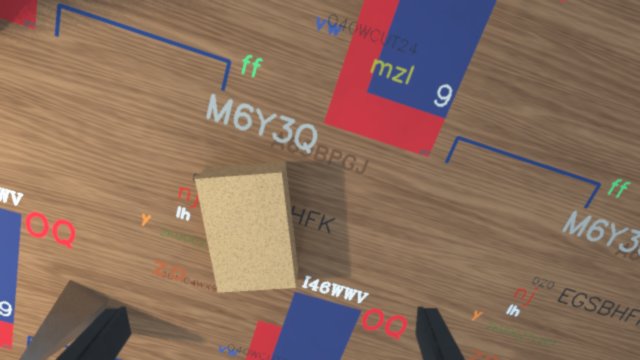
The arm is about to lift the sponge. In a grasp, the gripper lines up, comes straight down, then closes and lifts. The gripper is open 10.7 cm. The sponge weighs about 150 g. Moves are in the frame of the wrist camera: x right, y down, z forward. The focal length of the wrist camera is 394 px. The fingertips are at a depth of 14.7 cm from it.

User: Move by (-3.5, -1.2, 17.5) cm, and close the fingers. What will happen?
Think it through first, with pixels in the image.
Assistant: Open fingertips: (190, 229) and (321, 229)
Their height above the table: 1.5 cm
Way in: clear.
The fingers overlap it by 1.3 cm from their tips.
Width at the pads: 6.5 cm
Once gripped, the pads press on it head-on.
Weight: about 150 g
Center of mass: (251, 228), 0.1 cm horizontally from the middle of where it's gripped
The pads can hold that.
Answer: It's held firmly, and lifts cleanly.

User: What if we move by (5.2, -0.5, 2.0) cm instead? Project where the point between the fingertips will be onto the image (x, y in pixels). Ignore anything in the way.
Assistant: (399, 290)

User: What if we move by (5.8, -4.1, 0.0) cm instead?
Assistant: (426, 208)
